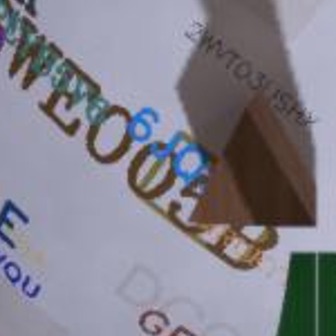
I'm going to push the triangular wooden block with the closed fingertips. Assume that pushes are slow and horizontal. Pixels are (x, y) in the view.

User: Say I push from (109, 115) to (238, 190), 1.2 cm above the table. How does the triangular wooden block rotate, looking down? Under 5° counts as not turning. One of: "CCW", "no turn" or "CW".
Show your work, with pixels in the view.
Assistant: In the view, it goes mostly right.
The center of mass is at (256, 169).
The push's line passes below the center of mass.
Pushing right, below the center of mass, turns it counterclockwise.
Answer: CCW
